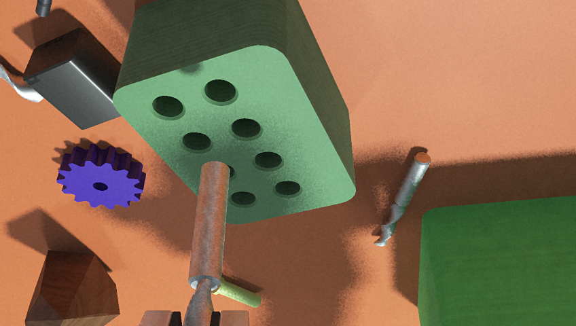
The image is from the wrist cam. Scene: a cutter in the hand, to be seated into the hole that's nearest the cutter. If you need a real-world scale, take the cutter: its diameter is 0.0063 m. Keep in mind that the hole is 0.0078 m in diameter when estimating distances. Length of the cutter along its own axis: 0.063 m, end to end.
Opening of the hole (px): (219, 92)
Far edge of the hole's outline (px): (218, 103)
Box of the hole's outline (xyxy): [204, 81, 235, 103]
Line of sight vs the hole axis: 46°
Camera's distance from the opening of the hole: 13.9 cm
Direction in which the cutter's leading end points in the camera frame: [0.00, -0.79, 0.61]

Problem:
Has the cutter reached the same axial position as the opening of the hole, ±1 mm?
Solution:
No
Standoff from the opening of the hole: 21.9 mm
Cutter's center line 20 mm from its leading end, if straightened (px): (207, 246)
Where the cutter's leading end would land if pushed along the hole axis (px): (222, 97)

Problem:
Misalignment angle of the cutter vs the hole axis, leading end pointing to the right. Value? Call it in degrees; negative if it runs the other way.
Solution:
0

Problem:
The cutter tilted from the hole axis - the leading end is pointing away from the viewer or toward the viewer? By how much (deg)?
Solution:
0°

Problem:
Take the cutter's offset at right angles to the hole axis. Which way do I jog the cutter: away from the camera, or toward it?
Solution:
toward

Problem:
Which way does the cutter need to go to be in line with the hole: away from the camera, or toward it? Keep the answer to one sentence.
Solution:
It needs to go toward the camera.
